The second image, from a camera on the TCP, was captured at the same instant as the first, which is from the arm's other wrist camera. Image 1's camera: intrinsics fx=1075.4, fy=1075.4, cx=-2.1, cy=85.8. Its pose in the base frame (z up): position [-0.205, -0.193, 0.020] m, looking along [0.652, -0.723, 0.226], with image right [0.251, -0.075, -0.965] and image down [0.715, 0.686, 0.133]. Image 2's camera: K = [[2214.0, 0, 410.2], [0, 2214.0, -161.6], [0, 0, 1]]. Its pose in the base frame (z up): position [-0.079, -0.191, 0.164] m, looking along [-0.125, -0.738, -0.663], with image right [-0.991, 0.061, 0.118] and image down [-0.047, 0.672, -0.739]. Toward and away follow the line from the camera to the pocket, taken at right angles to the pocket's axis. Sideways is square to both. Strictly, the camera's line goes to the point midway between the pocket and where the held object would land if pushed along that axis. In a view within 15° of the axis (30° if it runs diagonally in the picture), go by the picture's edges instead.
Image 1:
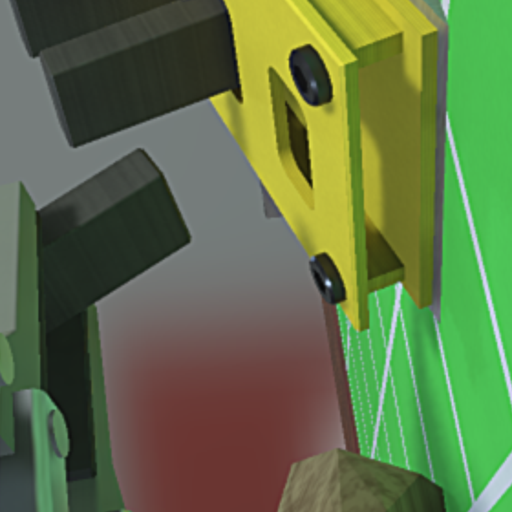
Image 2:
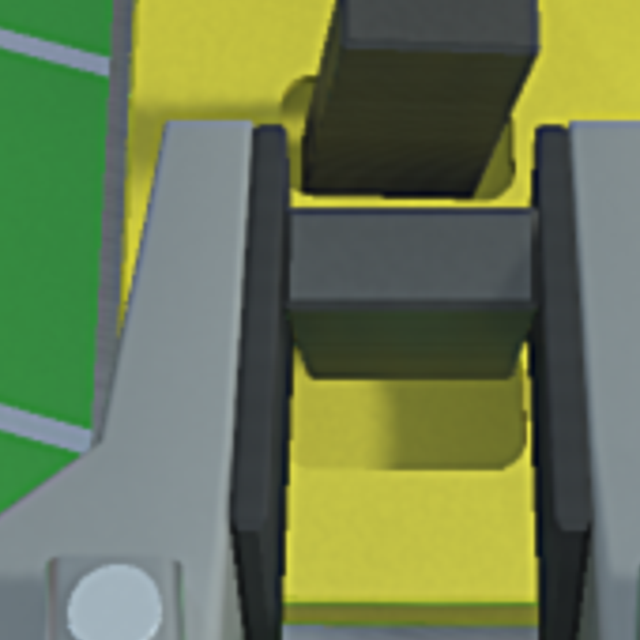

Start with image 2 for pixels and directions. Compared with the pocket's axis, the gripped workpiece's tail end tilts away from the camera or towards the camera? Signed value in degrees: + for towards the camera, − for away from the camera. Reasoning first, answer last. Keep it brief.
Tip at (410, 337)
30 mm back along its center line: (410, 268)
If it were straight, that would be at (476, 195)
The difference has a component of 90.4 px towards the camera
At about 15.79 px/mm, that's 90.4 / 15.79 = 5.7 mm
Its tail end leans asin(5.7 / 30) = 11° that way, so its tip points away from the camera
Answer: 11
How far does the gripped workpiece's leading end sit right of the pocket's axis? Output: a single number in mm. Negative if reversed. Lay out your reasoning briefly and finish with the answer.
Tip at (410, 337), pocket at (402, 400)
Gap along the axis ≈ 16.9 mm
Pushed straight in, it lands at (382, 399)
Its miss has a component of 18.5 px left
Scale that way ≈ 12.76 px/mm
Offset = 18.5 / 12.76 = 1.4 mm
Answer: -1.4
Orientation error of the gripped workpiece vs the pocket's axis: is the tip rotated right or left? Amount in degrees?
right, 3 degrees
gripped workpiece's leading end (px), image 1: (168, 194)
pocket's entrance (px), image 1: (291, 139)
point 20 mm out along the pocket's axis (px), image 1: (143, 194)
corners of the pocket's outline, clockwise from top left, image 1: (266, 57), (305, 111), (315, 218), (279, 163)
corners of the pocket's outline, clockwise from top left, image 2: (278, 330), (522, 335), (528, 471), (276, 468)
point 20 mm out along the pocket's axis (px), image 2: (438, 326)
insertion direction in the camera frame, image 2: [-0.13, 0.48, 0.87]
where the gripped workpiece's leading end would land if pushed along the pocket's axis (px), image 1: (292, 147)
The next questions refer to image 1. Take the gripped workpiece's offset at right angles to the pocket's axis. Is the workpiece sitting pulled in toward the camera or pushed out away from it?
Pushed out away from the camera, 1.2 mm.
